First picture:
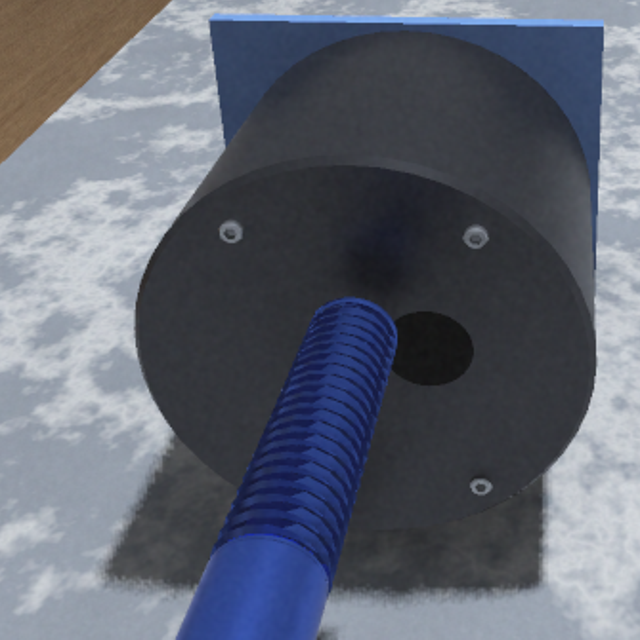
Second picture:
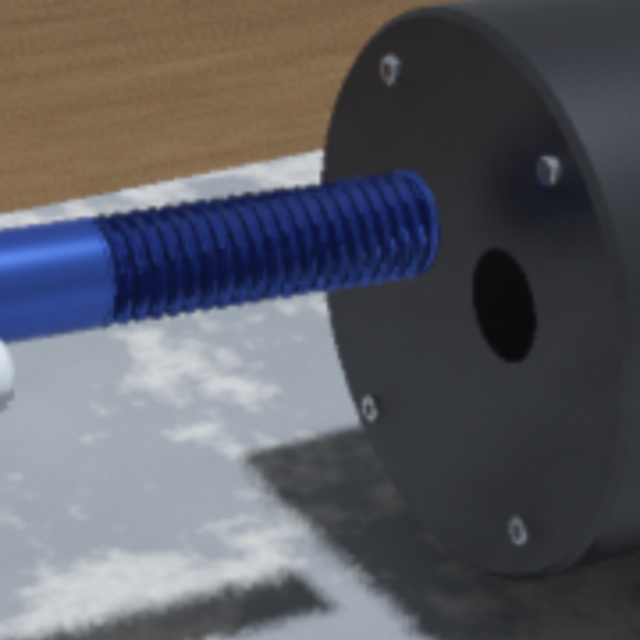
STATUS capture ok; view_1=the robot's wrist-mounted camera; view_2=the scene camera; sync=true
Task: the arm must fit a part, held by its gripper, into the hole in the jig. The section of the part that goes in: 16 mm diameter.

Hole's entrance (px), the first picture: [427, 349]
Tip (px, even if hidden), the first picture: [354, 333]
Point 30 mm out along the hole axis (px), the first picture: [402, 471]
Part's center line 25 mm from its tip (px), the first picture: [319, 432]
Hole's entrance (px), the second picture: [503, 305]
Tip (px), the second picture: [414, 222]
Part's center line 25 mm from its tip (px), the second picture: [263, 246]
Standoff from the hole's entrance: 9 mm
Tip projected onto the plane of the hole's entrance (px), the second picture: [467, 212]
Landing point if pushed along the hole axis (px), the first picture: [364, 301]
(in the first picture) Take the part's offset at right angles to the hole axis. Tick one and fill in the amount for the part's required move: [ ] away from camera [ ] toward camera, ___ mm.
Away from camera, 7 mm
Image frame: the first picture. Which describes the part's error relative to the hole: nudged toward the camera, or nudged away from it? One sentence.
It's nudged toward the camera.
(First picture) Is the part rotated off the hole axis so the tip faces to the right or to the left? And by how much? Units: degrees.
1° right
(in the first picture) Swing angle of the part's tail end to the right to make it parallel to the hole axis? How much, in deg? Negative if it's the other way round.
+1
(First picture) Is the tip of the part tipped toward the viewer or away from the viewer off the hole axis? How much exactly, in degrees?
2° away
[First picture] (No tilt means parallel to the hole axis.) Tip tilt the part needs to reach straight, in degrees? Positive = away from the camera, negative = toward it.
-2°
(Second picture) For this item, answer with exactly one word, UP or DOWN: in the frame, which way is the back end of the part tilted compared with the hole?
UP
